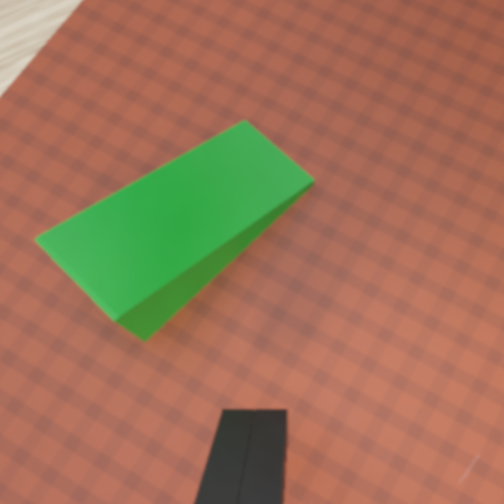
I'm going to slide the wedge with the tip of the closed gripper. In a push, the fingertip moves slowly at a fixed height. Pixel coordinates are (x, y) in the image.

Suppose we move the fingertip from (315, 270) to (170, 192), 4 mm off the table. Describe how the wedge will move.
It slides, and turns counterclockwise by about 50° (seen from above).
